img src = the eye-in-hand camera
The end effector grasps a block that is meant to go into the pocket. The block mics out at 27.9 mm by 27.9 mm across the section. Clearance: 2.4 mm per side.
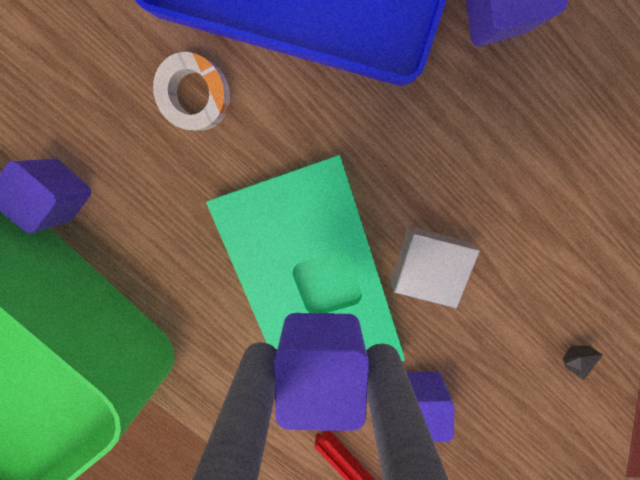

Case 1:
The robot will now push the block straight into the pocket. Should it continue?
No. Swing the block's rear end 3° left and 4° to the far side, pivoting on its leading end. Turn it 20° counterclockwise, as seen from its rear end. Then guide it straight in.
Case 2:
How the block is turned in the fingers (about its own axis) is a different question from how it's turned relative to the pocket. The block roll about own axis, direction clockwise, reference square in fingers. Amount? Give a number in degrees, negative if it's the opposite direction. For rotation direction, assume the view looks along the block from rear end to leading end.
0
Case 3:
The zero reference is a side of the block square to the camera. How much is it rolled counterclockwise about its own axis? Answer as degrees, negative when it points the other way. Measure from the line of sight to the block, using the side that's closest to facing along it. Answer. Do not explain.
0
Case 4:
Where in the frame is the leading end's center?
[321, 347]
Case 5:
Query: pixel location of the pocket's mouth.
[327, 284]
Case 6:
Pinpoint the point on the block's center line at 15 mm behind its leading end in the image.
[321, 371]
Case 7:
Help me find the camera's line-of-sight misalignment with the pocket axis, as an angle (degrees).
24
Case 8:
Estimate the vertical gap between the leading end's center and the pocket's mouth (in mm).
60.6
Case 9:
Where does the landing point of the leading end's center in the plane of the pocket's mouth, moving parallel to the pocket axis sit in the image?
[328, 282]
